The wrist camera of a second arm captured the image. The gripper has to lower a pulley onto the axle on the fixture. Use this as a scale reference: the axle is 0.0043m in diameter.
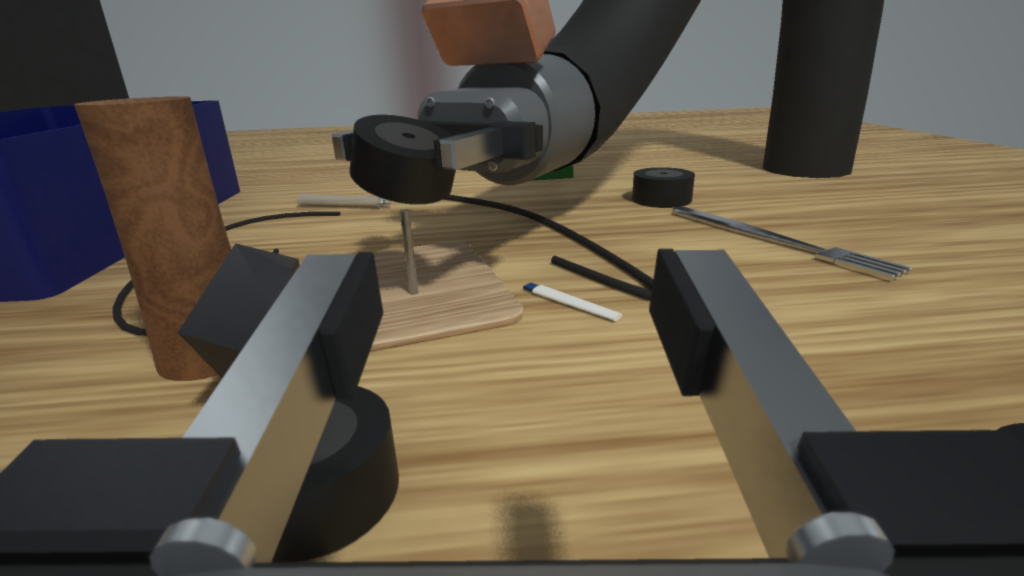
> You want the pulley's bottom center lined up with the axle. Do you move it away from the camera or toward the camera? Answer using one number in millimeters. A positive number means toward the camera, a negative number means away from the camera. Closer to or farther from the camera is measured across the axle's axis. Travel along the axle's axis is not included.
2.1

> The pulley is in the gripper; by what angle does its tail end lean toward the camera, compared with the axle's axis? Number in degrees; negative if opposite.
14

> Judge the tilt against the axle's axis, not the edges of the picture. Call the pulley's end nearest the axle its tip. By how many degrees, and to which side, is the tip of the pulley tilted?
14° to the left

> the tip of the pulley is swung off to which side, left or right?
left

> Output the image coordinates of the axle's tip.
[404, 210]

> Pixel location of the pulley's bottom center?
[401, 180]

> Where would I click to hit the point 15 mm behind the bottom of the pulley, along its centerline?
[406, 148]

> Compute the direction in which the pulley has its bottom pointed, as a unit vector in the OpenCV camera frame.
[-0.26, 0.80, 0.55]

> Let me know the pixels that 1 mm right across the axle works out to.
2.3

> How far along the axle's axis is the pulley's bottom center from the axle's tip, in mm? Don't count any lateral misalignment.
12.9 mm

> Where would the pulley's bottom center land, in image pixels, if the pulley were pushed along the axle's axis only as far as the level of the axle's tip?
[404, 209]

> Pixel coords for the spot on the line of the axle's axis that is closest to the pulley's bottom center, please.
[400, 181]
